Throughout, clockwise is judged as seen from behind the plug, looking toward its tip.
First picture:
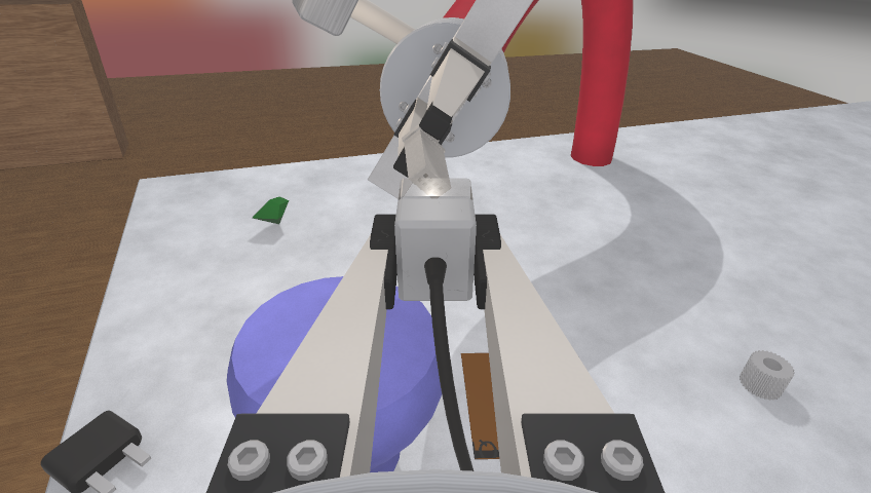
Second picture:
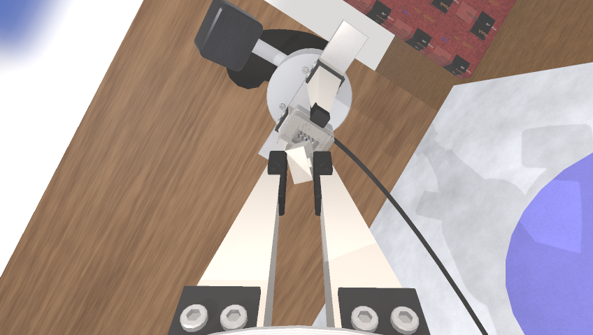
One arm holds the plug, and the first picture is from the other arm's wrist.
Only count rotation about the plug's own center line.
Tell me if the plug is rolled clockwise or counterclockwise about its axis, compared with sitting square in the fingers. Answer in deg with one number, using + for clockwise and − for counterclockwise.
-15.9
